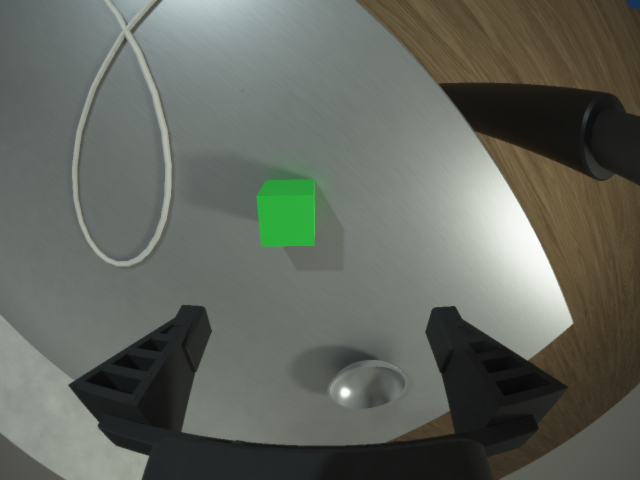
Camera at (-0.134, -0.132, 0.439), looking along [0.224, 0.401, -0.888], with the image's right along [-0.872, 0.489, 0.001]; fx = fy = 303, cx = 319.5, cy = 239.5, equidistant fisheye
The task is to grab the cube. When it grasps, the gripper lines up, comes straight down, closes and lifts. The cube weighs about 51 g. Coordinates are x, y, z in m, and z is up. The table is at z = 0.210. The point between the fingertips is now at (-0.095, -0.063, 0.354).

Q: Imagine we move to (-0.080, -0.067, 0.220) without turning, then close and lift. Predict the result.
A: It's held firmly, and lifts cleanly.

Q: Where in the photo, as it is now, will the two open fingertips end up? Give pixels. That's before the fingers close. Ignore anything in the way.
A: (245, 206) and (355, 206)

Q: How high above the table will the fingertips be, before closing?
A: 0.010 m

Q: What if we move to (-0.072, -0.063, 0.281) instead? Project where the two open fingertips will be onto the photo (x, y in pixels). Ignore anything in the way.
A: (218, 252) and (358, 253)

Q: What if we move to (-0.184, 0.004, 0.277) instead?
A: (422, 254) and (527, 253)

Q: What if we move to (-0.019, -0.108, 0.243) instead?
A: (150, 212) and (255, 210)

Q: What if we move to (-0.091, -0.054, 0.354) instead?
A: (215, 337) and (424, 338)
